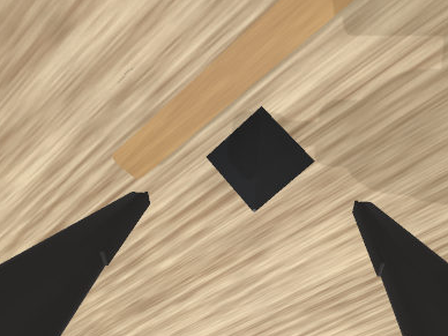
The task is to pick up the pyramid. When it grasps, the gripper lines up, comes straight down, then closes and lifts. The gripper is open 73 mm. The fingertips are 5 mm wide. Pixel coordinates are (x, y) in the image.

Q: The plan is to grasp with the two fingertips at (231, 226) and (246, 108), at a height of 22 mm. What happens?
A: It slips out of the fingers as they lift.
